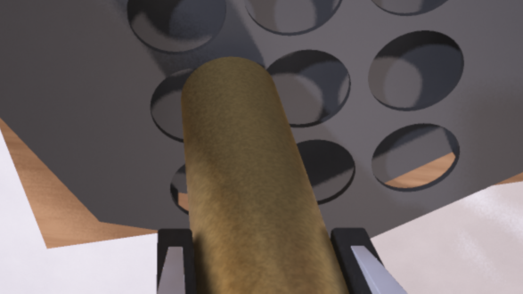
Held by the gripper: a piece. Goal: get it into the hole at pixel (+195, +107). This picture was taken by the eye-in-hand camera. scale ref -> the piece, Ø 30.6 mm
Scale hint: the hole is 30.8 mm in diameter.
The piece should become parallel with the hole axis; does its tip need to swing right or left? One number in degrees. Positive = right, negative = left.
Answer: 1

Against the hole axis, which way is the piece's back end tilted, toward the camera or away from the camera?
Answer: toward

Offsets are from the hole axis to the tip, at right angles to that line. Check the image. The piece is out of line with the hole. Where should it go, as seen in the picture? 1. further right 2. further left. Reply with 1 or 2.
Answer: 2

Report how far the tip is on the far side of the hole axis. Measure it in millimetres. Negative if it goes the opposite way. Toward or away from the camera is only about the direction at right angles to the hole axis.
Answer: -7.1

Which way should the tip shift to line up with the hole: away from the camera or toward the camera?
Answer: away
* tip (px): [228, 99]
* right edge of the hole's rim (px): [241, 101]
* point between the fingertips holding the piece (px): [260, 243]
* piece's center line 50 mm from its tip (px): [251, 206]
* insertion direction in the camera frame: [0.00, -0.47, 0.88]
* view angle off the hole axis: 34°
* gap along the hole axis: 8.0 mm
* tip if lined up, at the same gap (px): [197, 121]
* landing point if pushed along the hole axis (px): [226, 85]
